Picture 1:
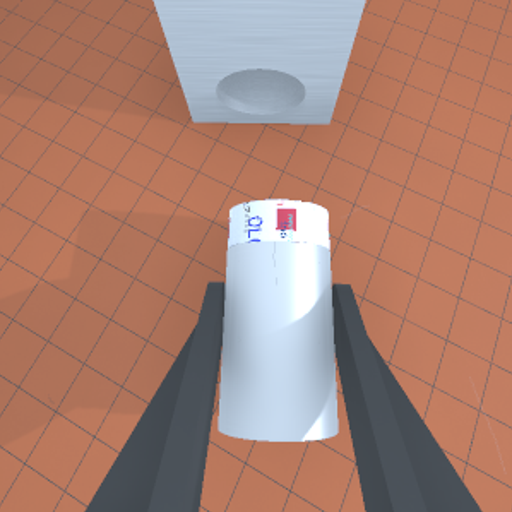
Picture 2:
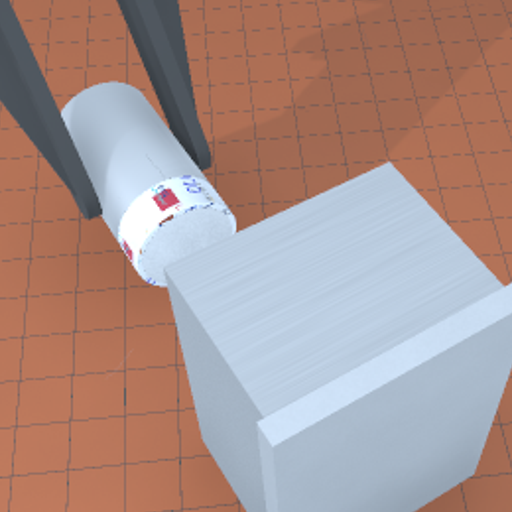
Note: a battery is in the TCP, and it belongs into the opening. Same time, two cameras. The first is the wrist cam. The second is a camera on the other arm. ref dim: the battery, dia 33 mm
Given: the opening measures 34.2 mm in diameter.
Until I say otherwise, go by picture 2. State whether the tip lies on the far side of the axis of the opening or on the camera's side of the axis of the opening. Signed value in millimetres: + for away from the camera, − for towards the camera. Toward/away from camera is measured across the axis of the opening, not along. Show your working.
Picture 2: tip at (188, 246), opening at (287, 347)
Picture 1: tip at (278, 212), opening at (260, 93)
Let g be the gap along the axis, d the offset away from picture 2's camera, and s the offset to the right in picture 2
s ≈ -6.6 mm
In picture 2 it looks 41.5 mm out along the axis: 0.88 g - 0.47 d - 0.01 s = 41.5
In picture 1 it looks 39.7 mm out along the axis: 0.87 g + 0.48 d - 0.13 s = 39.7
Solving: g = 45.9 mm, d = -2.2 mm
Answer: -2.2
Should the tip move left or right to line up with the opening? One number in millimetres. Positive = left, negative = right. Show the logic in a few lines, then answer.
Tip at (188, 246), opening at (287, 347)
Gap along the axis ≈ 46.0 mm
Pushed straight in, it lands at (266, 358)
Its miss has a component of 24.0 px left
Scale that way ≈ 3.65 px/mm
Offset = 24.0 / 3.65 = 6.6 mm
Answer: -6.6
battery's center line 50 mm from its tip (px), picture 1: (278, 384)
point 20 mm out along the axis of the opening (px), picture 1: (259, 141)
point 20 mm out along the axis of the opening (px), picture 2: (251, 297)
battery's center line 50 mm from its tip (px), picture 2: (116, 144)
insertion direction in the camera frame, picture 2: [0.54, 0.70, -0.47]
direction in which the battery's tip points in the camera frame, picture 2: [0.54, 0.70, -0.47]
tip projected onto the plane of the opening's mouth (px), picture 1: (278, 93)
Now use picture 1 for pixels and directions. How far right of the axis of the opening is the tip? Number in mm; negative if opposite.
6.9
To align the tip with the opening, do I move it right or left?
left
